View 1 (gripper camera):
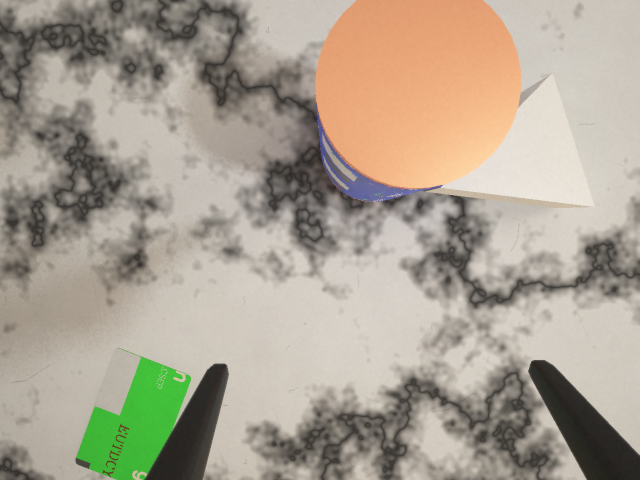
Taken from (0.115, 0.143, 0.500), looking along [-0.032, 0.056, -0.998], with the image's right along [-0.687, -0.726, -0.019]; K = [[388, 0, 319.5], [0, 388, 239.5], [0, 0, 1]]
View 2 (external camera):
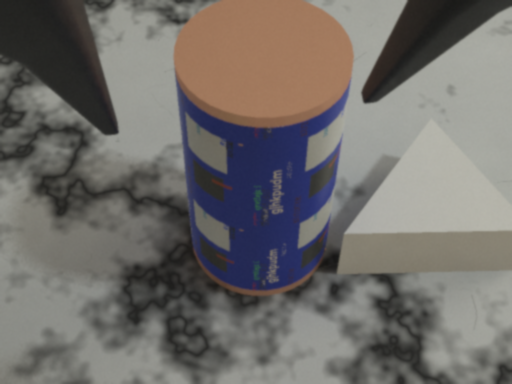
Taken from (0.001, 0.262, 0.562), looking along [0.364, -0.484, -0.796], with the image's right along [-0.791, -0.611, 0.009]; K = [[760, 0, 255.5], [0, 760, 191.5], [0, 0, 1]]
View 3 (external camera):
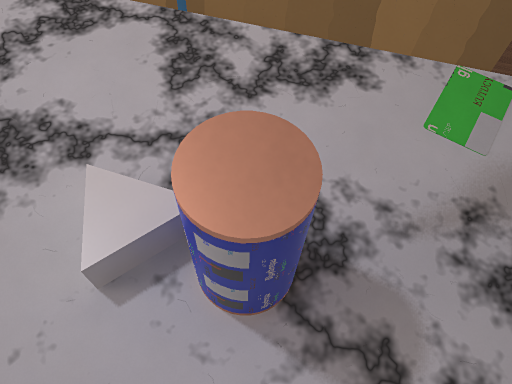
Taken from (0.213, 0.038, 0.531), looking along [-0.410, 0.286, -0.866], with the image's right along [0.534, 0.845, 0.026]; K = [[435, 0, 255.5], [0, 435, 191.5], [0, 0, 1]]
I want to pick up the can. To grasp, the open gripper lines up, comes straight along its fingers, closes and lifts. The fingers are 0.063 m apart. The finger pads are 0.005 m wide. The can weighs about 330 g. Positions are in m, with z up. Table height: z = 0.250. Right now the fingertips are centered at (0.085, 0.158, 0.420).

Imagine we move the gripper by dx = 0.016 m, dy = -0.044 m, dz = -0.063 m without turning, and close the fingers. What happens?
It slips out as the fingers close.

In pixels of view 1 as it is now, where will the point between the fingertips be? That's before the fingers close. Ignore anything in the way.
(413, 187)
